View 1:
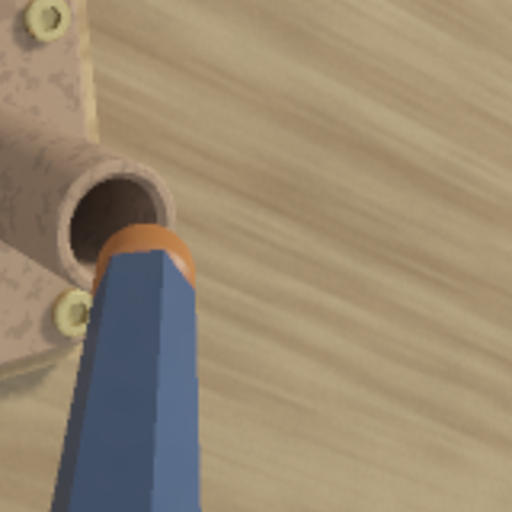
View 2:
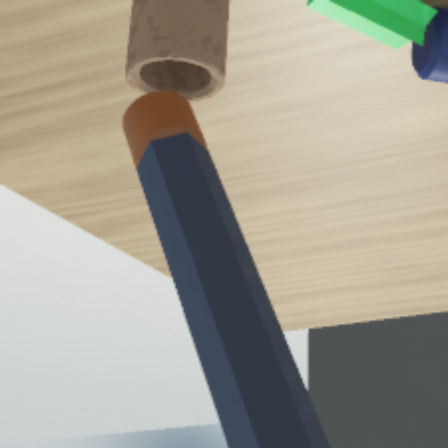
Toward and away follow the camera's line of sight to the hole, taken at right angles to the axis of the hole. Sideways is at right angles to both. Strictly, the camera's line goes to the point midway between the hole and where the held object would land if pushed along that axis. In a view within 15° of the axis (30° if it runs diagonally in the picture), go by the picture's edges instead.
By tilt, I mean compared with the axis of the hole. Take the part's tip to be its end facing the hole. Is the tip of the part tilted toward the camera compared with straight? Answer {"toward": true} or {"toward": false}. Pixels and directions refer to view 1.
{"toward": false}
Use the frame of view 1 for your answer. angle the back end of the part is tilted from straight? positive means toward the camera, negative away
+26.9°
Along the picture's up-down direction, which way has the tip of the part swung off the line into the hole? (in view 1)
Upward
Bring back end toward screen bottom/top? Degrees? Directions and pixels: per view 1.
Toward screen top, 12.6°
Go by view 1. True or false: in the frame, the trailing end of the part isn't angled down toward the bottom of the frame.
False
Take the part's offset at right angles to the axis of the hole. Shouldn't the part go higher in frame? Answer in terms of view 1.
Yes
